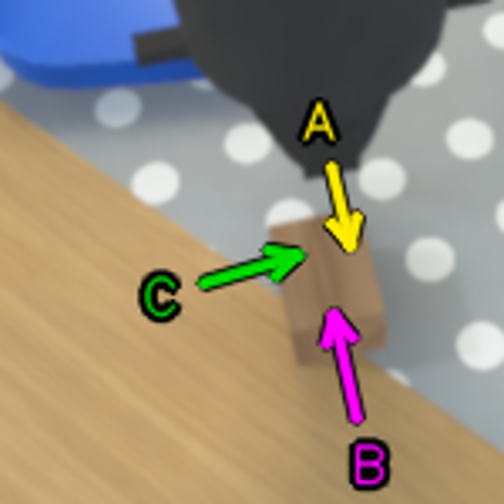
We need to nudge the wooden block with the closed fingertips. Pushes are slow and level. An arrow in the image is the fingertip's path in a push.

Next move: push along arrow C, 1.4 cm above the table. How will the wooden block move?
It slides, and turns clockwise by about 40° (seen from above).
